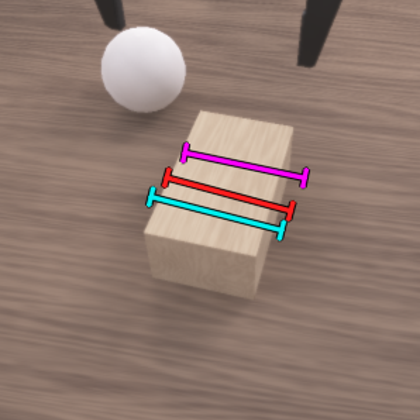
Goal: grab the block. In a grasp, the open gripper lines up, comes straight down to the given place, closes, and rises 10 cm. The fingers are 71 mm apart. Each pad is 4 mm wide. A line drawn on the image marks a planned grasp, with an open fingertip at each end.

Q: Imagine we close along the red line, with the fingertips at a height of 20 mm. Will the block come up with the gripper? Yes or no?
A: Yes
